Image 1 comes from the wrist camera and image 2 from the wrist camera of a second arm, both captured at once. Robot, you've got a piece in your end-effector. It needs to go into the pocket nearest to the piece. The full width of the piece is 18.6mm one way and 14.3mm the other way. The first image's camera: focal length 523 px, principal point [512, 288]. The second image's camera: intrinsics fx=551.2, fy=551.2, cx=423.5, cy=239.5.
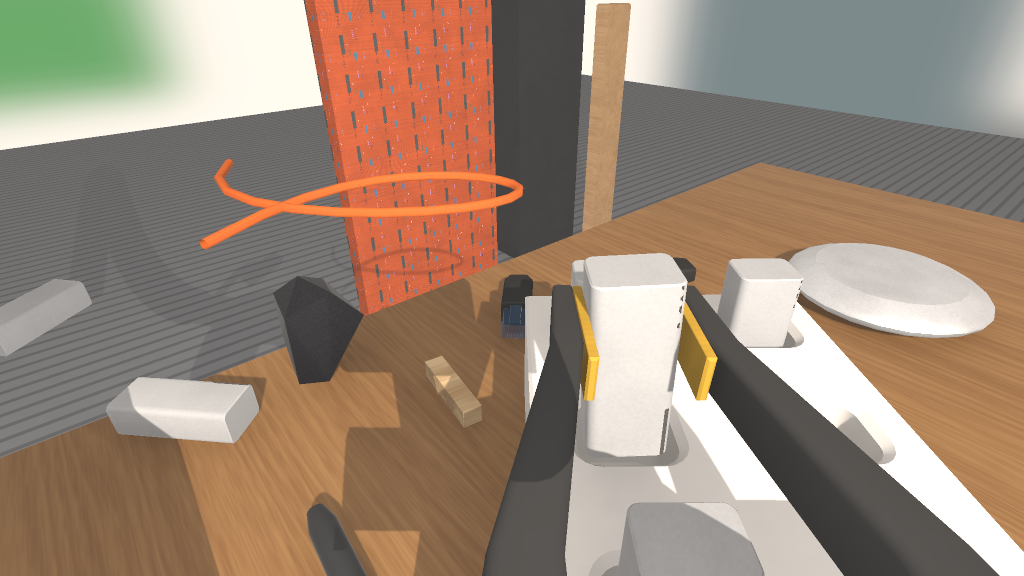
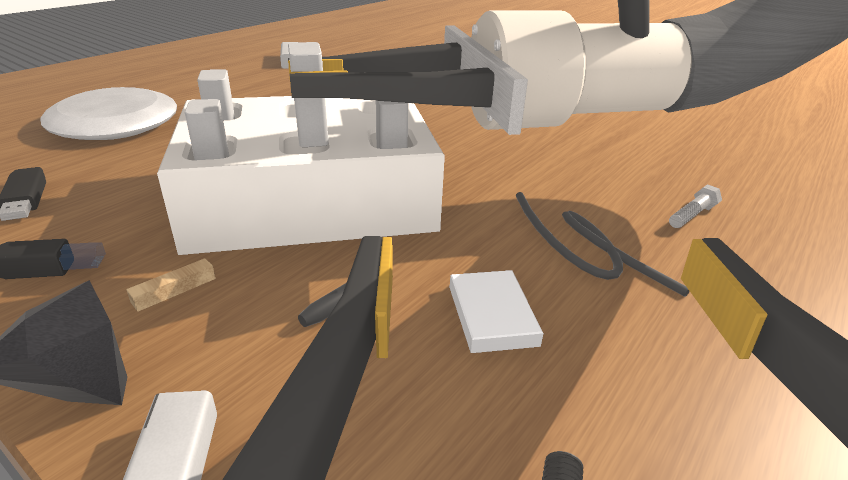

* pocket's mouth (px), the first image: [625, 427]
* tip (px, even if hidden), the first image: [621, 435]
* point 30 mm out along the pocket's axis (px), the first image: [638, 329]
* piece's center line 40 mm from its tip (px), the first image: [631, 291]
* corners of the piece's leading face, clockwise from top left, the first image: [581, 417], [651, 413], [665, 454], [588, 458]
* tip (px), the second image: [313, 138]
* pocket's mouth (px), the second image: [303, 142]
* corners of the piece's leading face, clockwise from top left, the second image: [298, 132], [325, 130], [328, 145], [300, 147]
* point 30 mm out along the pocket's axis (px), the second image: [298, 83]
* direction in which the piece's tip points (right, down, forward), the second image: [-0.03, 0.81, 0.58]
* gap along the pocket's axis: 2 mm
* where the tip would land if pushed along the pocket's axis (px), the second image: [313, 143]
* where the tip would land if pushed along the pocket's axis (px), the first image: [620, 441]
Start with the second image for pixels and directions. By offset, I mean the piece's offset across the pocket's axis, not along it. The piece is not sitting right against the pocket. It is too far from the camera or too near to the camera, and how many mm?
Too near to the camera, by 2 mm.
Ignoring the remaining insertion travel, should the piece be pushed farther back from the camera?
Yes.
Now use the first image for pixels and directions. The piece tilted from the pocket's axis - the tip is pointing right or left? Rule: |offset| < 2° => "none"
right
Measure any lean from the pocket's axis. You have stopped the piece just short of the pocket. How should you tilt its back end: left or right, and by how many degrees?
Right, 2°
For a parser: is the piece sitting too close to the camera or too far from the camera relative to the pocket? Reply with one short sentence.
It is too close to the camera.
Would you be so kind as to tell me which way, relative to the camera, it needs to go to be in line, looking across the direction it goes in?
Away from the camera
